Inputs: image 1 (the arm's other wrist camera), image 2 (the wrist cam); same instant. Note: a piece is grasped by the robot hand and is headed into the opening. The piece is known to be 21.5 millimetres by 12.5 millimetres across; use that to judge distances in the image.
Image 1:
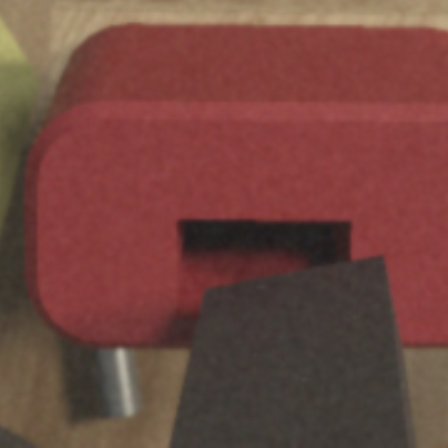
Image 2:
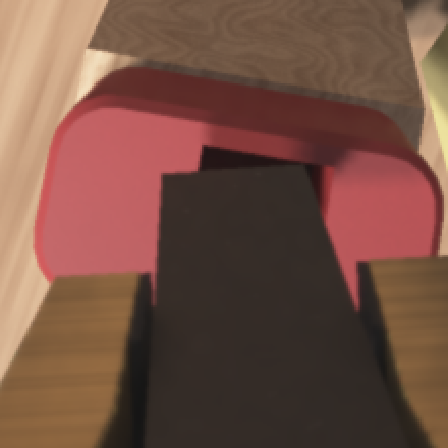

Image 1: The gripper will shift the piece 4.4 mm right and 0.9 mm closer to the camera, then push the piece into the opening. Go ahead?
Not yet. That move goes the wrong way. Tilt the piece's rear end 3° right and 5° farther from the camera, pivoting on its leading end. Roll it 13° clockwise, as seen from its rear end. Move the piece 4.4 mm left and 0.9 mm closer to the camera. Then slide it straight in.
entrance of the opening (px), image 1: (263, 269)
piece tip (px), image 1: (304, 322)
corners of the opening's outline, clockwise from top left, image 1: (177, 219), (351, 219), (348, 317), (175, 318)
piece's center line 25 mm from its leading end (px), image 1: (301, 420)
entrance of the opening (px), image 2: (261, 196)
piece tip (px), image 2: (234, 211)
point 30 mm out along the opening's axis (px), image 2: (265, 249)
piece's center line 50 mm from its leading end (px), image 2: (256, 371)
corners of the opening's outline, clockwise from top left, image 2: (202, 143), (334, 167), (321, 250), (187, 226)
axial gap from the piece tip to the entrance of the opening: 13.9 mm
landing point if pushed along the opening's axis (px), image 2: (235, 189)
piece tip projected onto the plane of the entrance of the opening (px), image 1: (298, 272)
